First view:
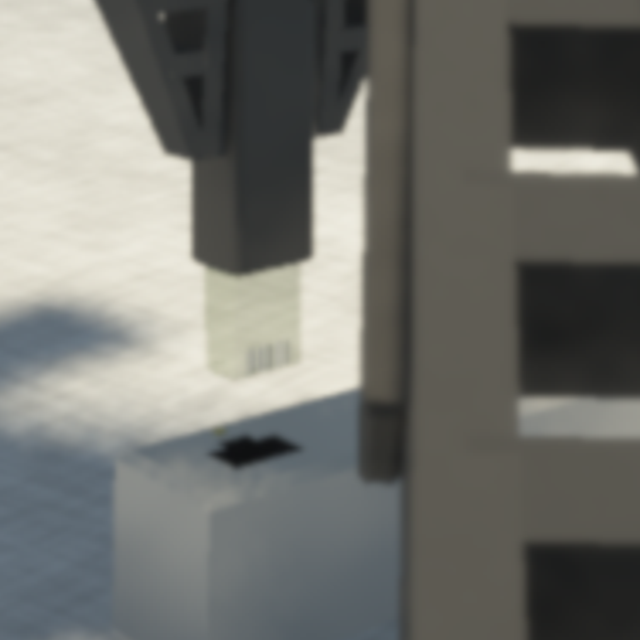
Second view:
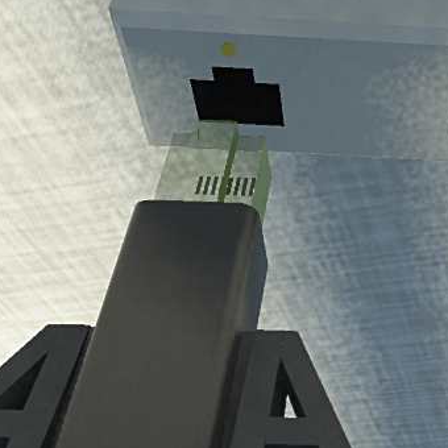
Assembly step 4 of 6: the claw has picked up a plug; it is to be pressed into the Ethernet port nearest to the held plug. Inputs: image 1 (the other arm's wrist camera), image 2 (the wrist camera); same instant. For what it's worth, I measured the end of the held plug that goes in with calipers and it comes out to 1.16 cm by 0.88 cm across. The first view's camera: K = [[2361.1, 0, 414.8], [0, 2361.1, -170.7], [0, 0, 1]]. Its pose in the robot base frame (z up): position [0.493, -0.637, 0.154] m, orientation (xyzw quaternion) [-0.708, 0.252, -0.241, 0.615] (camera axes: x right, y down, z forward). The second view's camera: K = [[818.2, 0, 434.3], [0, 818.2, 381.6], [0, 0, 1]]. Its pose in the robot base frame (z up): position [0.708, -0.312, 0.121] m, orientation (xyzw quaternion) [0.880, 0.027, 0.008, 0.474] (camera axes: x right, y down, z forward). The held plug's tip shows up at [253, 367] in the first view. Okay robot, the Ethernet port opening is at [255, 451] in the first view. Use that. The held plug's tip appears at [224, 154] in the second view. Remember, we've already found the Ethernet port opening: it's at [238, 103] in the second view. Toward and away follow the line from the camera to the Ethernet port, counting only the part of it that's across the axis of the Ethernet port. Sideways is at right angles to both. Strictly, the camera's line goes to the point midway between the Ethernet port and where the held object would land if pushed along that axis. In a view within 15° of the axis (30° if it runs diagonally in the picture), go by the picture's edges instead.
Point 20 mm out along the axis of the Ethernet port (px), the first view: [259, 311]
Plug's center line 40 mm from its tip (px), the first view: [252, 81]
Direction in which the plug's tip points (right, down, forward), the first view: [0.00, 1.00, 0.09]
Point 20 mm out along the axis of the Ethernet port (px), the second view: [215, 205]
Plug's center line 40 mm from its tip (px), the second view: [162, 406]
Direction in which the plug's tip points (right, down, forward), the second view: [0.01, -0.81, 0.59]
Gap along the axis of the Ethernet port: 12 mm
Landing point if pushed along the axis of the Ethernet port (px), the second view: [237, 97]
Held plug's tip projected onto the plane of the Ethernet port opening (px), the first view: [251, 449]
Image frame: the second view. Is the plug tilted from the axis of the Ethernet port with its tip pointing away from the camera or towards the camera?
Away
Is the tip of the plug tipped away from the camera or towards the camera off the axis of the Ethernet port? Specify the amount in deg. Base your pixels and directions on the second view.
Away, 3 degrees
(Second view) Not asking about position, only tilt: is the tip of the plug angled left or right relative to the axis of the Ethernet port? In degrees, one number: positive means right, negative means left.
+1
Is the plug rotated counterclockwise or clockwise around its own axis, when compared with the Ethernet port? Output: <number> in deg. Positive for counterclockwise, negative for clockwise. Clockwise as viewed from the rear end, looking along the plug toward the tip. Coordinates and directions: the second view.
+1
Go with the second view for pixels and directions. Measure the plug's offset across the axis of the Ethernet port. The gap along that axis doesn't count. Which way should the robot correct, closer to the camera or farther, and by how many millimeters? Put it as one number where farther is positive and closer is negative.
+1 mm
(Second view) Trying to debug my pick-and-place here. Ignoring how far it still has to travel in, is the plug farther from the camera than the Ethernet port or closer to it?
Closer
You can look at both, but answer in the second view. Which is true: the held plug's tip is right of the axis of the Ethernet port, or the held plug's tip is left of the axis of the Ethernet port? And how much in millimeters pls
0 mm
